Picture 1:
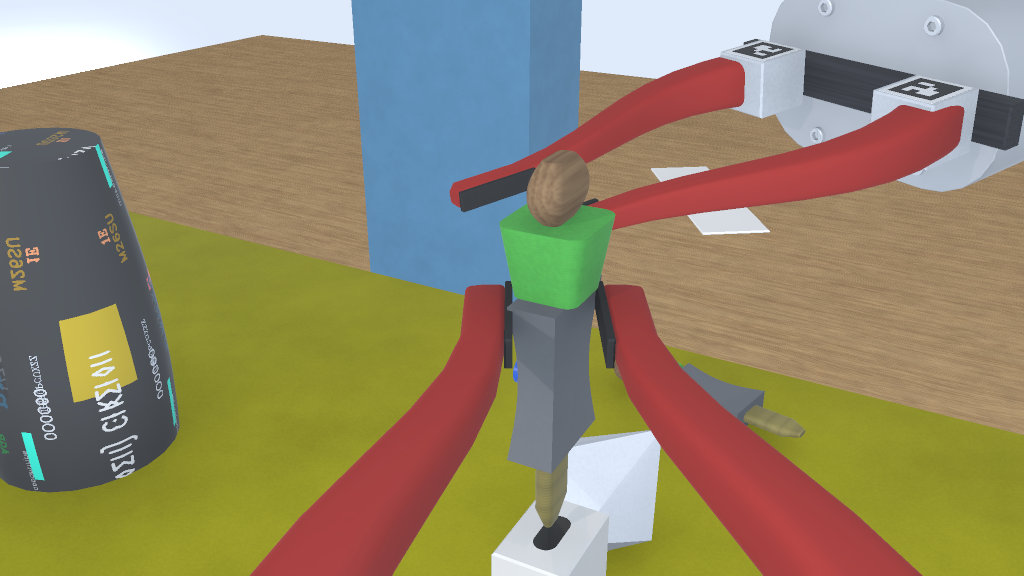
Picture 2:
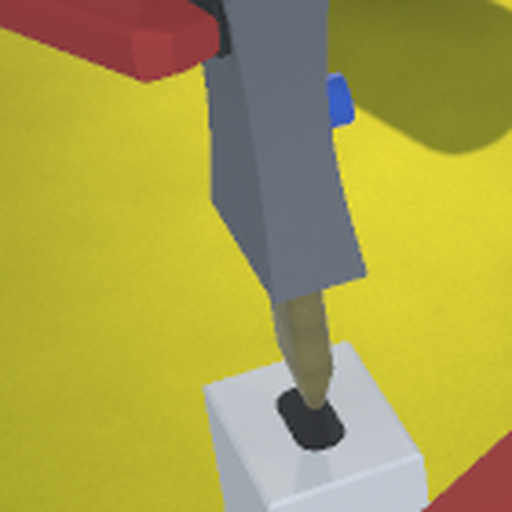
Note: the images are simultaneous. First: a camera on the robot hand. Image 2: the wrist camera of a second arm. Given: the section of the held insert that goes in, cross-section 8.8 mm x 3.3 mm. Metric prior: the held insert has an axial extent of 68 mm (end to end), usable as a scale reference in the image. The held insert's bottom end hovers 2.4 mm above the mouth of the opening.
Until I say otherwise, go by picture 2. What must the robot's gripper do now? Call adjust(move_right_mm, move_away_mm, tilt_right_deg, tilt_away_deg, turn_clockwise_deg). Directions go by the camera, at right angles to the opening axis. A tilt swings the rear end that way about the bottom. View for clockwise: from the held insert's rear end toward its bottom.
adjust(-0.4, 0.0, 0, 0, 0)
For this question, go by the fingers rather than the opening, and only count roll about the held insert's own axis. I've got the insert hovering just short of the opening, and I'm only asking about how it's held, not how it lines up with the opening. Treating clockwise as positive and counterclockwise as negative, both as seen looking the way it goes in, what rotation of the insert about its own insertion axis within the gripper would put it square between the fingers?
-28°
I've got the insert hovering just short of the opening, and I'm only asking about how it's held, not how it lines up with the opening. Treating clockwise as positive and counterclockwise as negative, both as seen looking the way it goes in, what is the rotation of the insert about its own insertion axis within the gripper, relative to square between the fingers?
28°
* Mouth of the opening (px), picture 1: [552, 532]
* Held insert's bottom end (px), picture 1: [550, 521]
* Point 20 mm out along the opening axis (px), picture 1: [554, 439]
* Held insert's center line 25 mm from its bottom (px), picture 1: [553, 402]
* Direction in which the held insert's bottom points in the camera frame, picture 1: [0.00, 0.91, 0.42]
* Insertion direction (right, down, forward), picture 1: [0.00, 0.91, 0.42]
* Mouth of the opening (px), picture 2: [310, 417]
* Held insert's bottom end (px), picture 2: [311, 396]
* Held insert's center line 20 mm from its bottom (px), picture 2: [283, 213]
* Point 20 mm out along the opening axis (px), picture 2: [282, 237]
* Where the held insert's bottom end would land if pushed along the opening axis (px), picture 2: [314, 417]
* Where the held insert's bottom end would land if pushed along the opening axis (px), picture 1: [550, 531]
